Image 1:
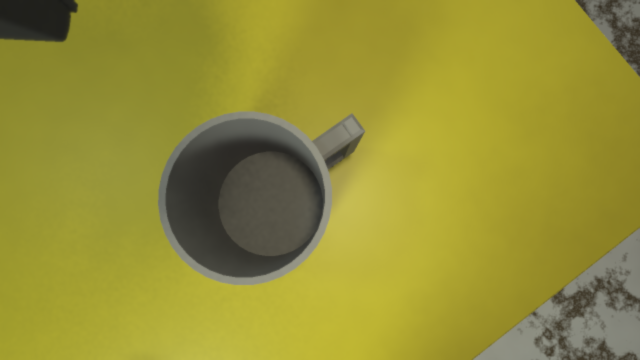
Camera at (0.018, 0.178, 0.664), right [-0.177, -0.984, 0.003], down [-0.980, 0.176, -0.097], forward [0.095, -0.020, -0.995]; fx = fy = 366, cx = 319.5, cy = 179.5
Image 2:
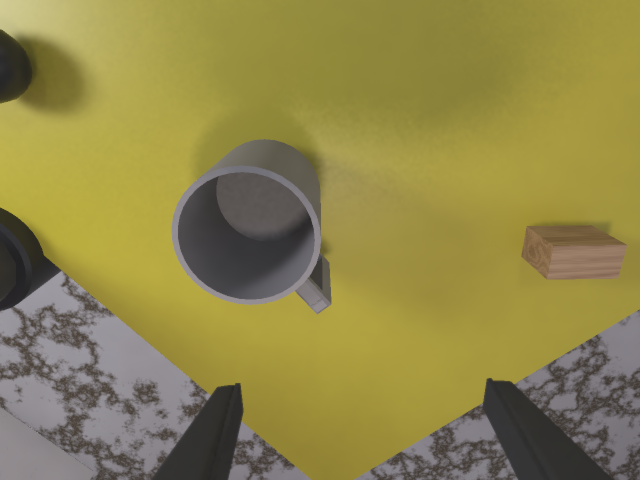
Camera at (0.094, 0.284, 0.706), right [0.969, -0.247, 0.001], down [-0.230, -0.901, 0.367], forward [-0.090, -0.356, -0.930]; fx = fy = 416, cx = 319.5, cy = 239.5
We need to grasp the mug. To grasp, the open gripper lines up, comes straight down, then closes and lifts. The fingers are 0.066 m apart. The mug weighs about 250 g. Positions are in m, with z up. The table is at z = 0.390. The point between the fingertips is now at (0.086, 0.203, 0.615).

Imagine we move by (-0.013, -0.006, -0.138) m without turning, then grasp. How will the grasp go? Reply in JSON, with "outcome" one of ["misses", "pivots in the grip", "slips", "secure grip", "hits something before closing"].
{"outcome": "secure grip"}

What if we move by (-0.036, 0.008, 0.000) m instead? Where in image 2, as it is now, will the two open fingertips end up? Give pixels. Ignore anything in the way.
(109, 400) and (350, 396)
